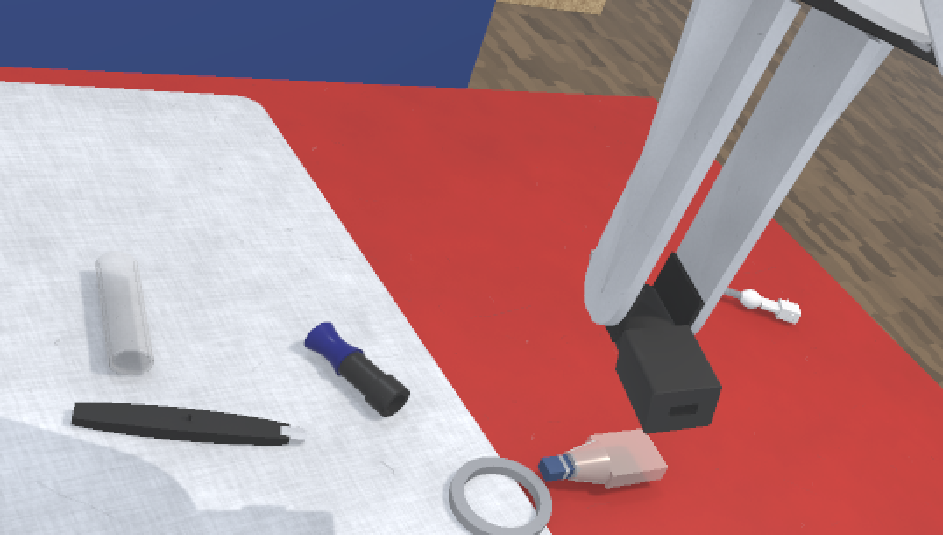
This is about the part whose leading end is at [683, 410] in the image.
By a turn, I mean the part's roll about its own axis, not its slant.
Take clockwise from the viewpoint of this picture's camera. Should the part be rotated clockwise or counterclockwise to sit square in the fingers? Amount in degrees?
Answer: 17 degrees clockwise
